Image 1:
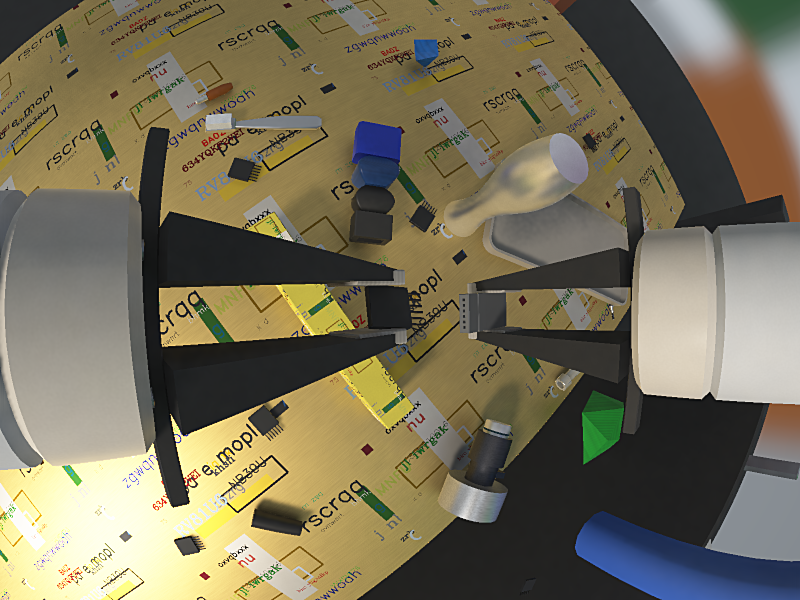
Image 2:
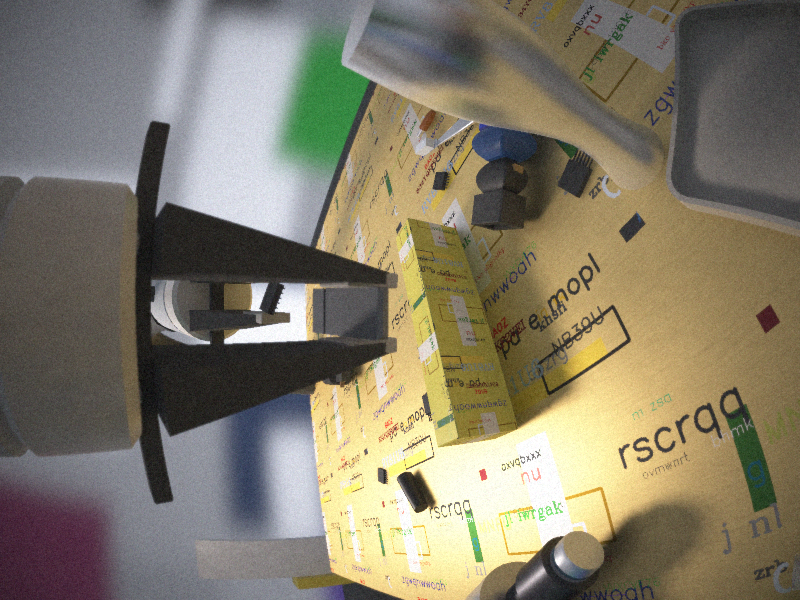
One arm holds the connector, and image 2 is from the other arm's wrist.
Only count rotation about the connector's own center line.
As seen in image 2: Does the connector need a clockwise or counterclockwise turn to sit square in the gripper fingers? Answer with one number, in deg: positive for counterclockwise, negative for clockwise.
19
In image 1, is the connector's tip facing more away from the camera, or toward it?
Away
